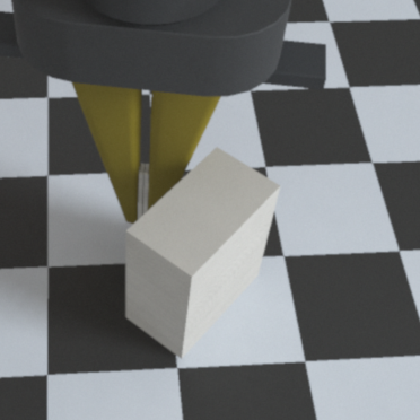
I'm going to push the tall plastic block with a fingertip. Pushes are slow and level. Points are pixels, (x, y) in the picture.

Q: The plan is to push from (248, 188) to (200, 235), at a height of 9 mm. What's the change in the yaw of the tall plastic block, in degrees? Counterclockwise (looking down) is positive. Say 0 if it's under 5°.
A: 10
